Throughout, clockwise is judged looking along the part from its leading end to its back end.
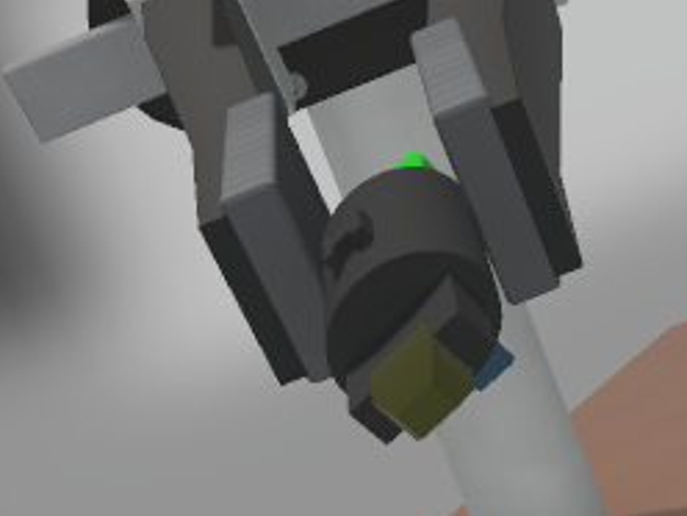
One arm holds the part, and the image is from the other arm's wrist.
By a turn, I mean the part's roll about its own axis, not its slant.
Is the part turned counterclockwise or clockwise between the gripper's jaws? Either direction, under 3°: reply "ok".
counterclockwise
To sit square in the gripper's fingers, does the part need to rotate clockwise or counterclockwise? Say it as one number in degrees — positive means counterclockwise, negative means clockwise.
-23
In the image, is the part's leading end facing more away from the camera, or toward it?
toward
